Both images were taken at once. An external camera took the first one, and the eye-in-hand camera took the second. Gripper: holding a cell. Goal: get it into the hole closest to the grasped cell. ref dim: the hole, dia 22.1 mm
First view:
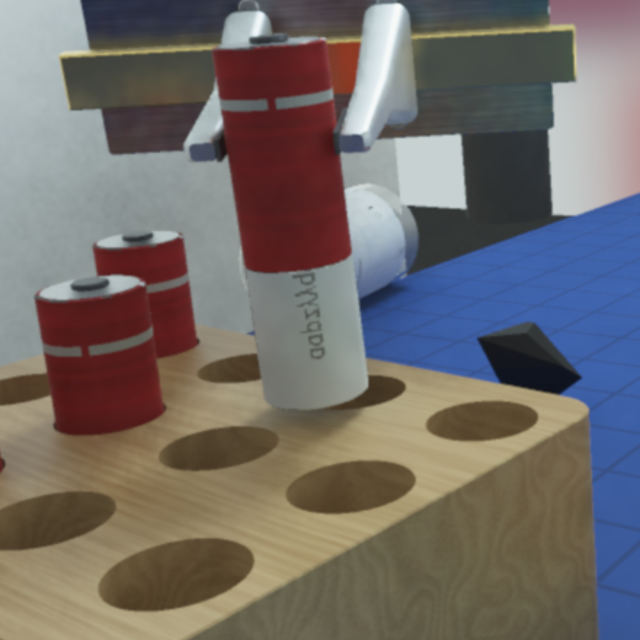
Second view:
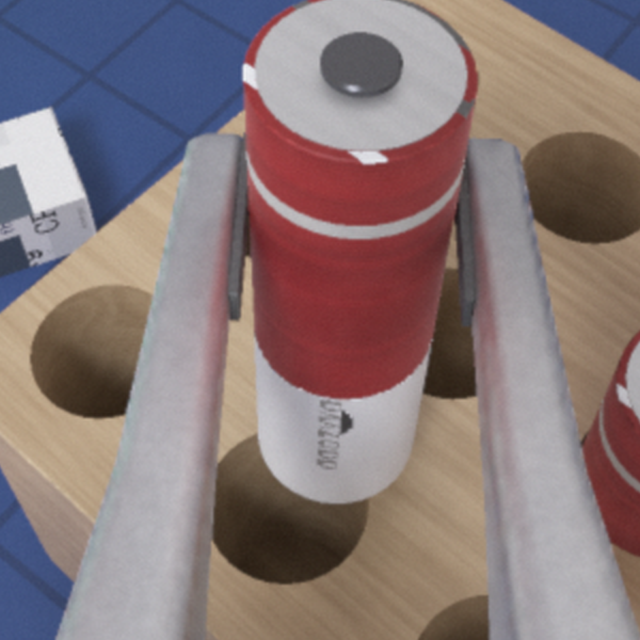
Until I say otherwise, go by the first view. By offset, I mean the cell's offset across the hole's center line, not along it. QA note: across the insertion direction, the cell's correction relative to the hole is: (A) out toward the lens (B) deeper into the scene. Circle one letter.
B
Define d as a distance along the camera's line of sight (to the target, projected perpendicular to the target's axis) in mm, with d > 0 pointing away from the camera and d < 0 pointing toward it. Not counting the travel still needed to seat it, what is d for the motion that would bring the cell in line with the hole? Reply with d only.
7.8
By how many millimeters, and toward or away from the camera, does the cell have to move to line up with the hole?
7.8 mm away from the camera.
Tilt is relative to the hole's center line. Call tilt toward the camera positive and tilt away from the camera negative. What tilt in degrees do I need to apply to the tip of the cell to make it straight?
+2.0°
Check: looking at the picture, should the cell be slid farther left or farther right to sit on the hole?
Farther right
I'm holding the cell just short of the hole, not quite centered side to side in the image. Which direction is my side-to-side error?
Leftward.
